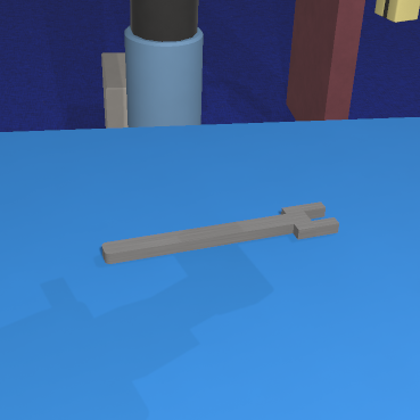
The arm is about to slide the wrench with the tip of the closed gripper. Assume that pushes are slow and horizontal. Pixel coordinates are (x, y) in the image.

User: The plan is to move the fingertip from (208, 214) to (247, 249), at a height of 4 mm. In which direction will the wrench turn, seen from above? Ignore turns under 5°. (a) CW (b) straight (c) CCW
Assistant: c
